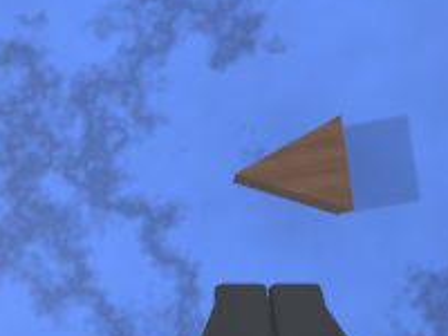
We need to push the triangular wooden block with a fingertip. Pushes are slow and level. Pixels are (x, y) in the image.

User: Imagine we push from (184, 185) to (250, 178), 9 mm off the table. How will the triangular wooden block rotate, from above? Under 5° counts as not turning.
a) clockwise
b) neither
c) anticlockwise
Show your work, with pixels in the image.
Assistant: In the image, it goes mostly right.
The center of mass is at (303, 171).
The push's line passes through the center of mass.
Pushing right, through the center of mass, slides it with almost no turn.
Answer: b
